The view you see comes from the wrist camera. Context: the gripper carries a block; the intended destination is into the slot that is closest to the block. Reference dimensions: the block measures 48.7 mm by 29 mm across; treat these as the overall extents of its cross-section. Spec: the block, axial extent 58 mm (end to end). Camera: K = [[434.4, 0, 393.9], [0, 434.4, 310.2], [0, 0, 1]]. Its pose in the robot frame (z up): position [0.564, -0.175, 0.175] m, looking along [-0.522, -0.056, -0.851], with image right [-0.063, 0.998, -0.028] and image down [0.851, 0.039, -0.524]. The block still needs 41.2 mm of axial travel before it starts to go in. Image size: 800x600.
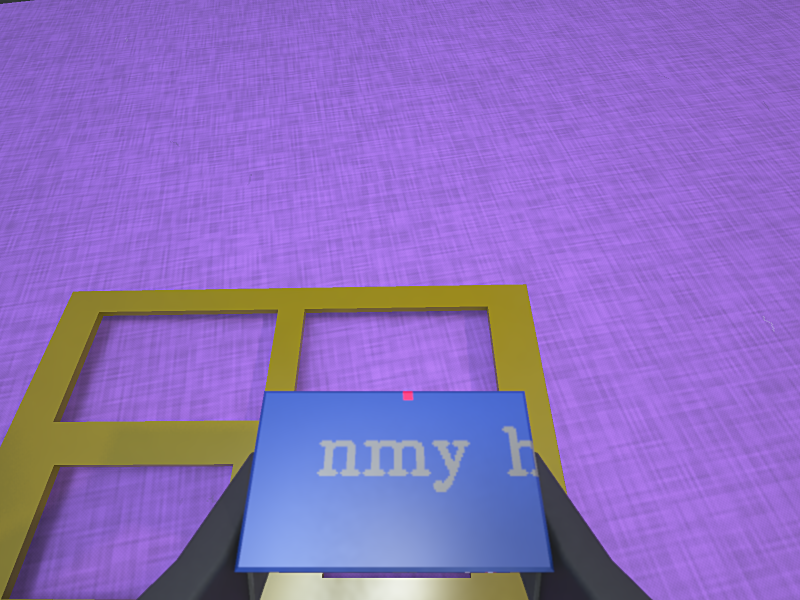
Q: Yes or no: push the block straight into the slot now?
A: Yes. It's lined up and straight, so push it straight in.
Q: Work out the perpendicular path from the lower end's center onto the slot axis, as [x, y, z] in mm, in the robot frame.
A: [-0.3, -0.5, 0.0]
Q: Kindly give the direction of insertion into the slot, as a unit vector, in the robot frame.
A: [0.00, 0.00, -1.00]
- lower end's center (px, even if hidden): [394, 513]
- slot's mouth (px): [396, 526]
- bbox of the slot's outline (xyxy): [321, 479, 471, 577]
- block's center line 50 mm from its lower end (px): [394, 480]
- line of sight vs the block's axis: 6°
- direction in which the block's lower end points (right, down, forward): [0.00, 0.52, 0.85]
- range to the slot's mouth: 17.7 cm
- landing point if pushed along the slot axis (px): [397, 527]
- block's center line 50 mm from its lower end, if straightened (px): [386, 478]
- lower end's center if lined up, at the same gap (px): [392, 511]
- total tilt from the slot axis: 2°
